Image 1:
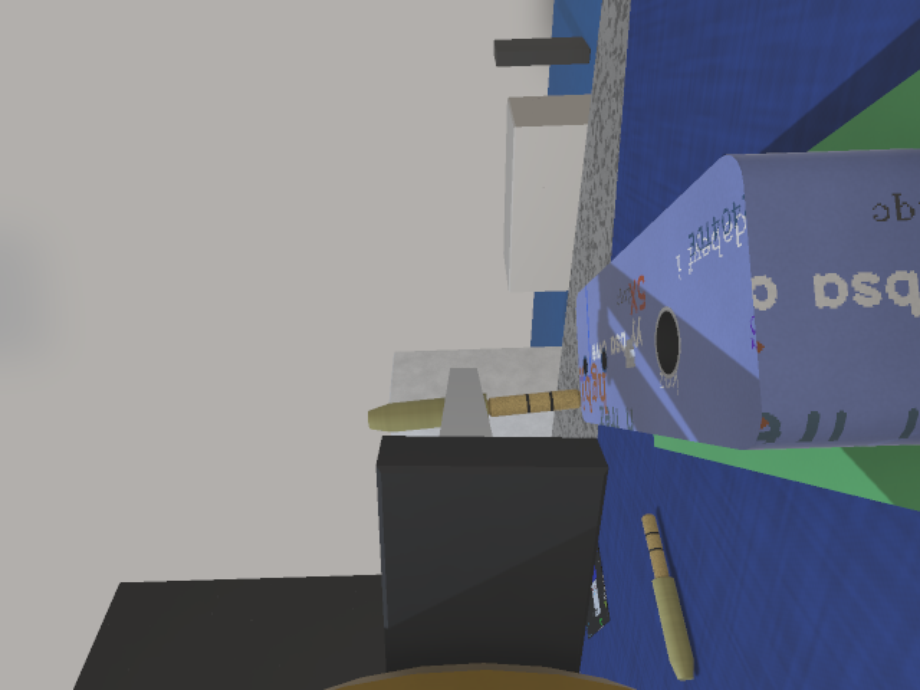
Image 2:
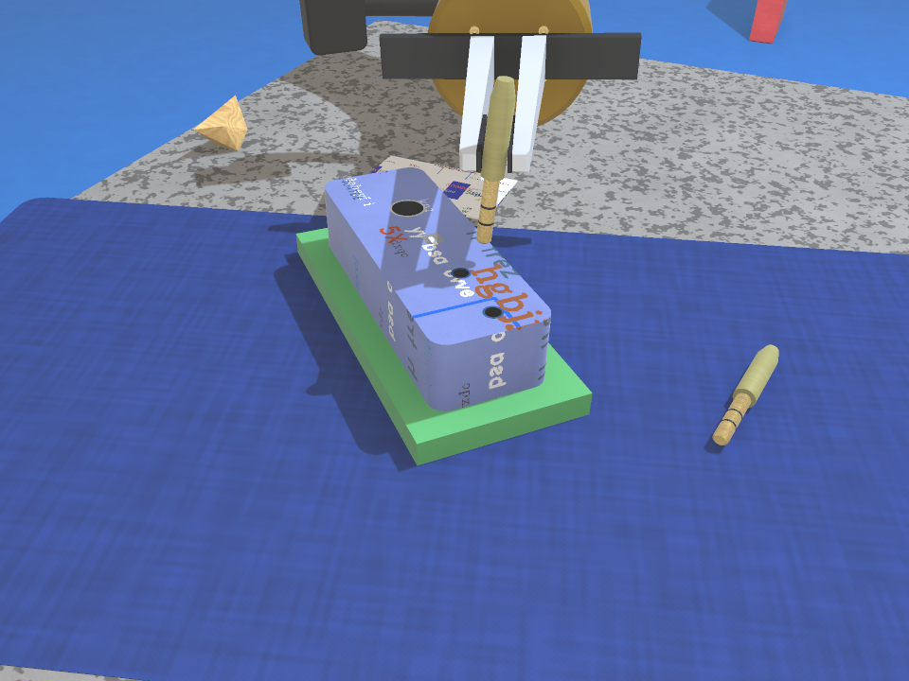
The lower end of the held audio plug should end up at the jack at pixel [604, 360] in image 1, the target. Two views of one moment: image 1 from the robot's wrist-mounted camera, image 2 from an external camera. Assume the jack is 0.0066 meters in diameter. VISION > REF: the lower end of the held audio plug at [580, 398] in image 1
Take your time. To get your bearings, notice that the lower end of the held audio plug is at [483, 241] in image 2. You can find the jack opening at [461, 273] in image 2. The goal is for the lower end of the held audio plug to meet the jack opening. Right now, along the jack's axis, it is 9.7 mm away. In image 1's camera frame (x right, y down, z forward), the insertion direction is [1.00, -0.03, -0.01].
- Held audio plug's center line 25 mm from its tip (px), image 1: [503, 406]
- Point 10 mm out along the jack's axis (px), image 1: [574, 361]
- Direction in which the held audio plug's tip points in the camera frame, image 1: [0.99, -0.11, -0.04]
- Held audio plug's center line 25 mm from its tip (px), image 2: [490, 187]
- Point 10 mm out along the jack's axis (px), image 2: [461, 252]
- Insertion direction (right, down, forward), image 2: [-0.02, 0.80, 0.60]
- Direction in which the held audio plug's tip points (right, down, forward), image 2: [-0.10, 0.79, 0.60]
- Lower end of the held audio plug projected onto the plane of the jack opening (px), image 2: [482, 261]
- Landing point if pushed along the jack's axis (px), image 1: [610, 397]

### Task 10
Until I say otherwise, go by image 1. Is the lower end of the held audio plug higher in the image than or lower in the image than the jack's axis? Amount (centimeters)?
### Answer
1.2 cm lower

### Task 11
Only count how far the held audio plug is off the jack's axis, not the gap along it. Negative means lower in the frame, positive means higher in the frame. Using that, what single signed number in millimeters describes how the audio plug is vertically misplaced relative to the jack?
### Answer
-12 mm

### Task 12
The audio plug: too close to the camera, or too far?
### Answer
Too close

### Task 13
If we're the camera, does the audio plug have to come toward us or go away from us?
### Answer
away from us

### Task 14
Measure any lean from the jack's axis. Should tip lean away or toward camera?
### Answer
away

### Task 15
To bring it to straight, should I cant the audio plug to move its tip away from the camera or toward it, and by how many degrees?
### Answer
Tip away from the camera, 2°

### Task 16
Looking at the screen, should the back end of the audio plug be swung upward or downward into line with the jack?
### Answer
upward

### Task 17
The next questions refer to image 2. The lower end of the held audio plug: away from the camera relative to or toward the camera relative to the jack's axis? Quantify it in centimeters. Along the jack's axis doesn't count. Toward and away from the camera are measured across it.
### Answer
1.0 cm away

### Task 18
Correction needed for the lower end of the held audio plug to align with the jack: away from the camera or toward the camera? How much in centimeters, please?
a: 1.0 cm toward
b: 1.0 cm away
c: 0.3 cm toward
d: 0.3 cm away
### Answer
a
